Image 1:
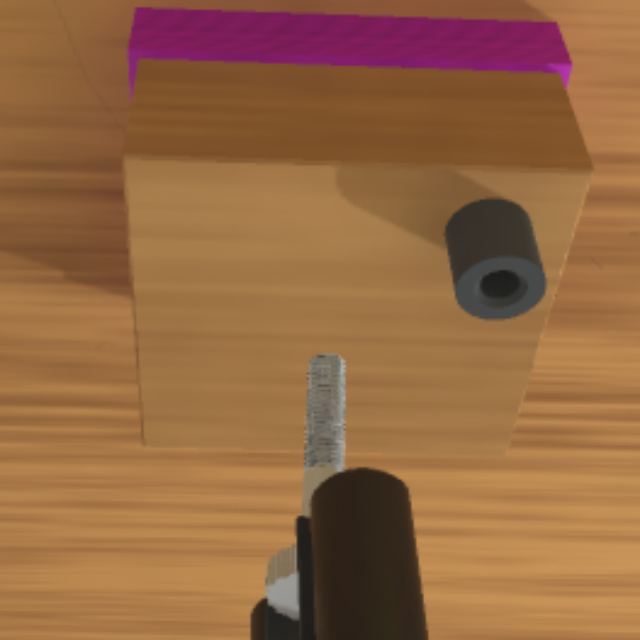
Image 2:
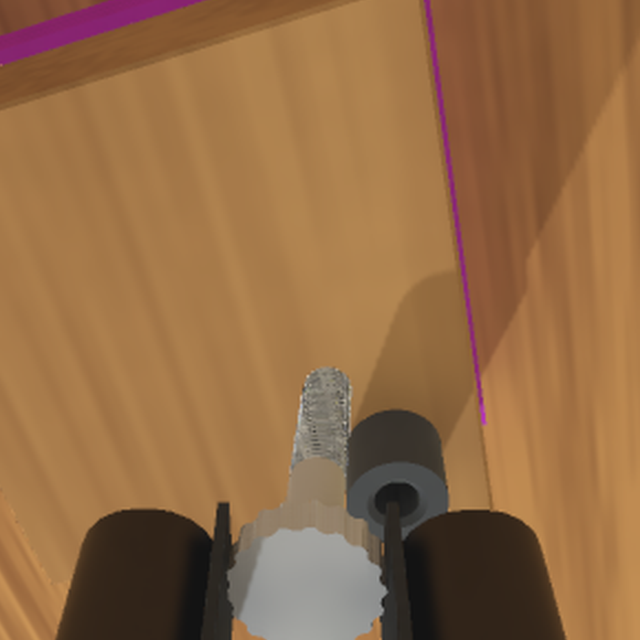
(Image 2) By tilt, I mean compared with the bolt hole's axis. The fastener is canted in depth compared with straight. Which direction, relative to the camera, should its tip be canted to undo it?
Toward the camera
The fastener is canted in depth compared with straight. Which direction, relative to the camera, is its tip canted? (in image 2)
Away from the camera
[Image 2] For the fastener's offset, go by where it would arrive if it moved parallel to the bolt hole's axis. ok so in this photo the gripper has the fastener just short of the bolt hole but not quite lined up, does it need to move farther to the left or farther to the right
farther to the right
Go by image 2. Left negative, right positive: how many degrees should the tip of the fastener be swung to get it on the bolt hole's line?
-2.5°
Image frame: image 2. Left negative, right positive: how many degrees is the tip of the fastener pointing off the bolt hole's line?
2.5°
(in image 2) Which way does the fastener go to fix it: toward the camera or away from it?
Away from the camera, 23.4 mm.
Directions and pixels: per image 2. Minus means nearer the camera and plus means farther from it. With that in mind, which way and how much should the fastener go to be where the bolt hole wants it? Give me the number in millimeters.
+23.4 mm
